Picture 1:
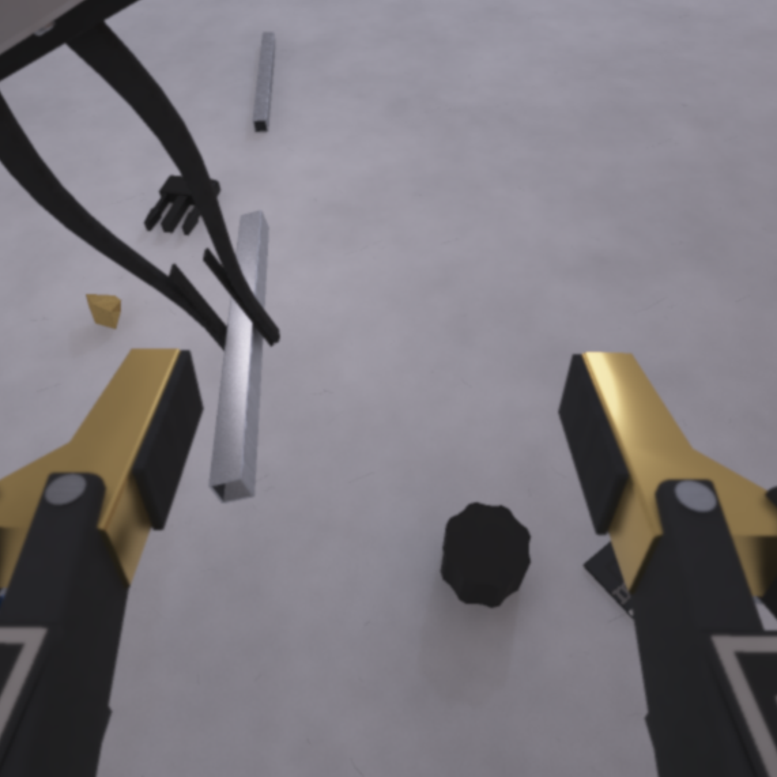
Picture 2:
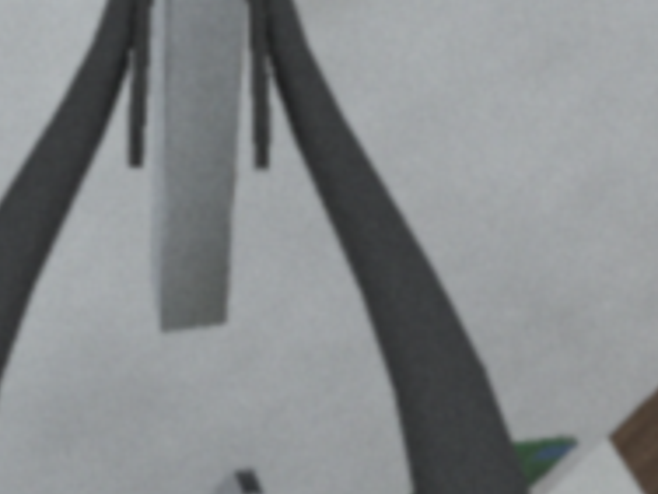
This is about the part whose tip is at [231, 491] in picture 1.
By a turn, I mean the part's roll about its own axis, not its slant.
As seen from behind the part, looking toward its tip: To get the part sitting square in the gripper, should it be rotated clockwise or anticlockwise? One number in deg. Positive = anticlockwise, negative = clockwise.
-11

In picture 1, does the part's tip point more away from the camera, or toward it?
Toward

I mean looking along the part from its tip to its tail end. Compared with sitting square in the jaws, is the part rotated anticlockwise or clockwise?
Clockwise

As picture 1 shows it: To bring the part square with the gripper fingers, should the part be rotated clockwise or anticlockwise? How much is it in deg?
Anticlockwise, 11 degrees

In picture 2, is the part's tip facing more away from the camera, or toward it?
Away
